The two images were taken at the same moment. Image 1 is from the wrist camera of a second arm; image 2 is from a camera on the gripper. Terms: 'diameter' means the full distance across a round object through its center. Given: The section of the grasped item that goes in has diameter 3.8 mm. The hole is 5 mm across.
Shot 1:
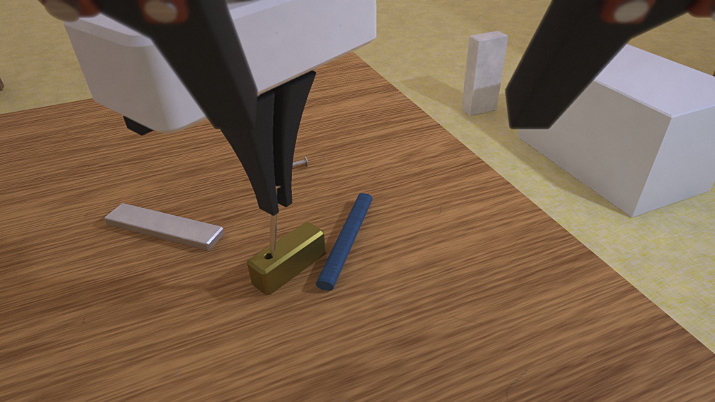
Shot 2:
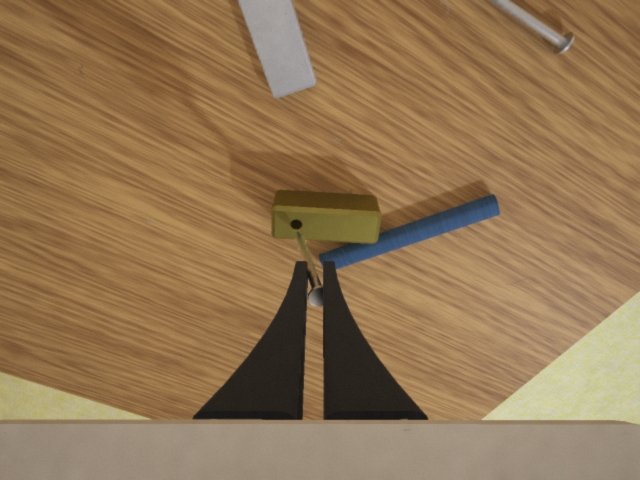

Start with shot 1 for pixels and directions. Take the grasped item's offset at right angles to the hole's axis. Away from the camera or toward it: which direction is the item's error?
Toward the camera.
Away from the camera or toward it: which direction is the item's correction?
Away from the camera.
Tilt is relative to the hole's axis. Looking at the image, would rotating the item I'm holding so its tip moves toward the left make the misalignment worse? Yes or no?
Yes
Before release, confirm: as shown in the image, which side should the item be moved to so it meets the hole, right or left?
Left
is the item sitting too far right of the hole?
yes
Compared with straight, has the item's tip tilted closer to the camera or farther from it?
Closer to the camera.
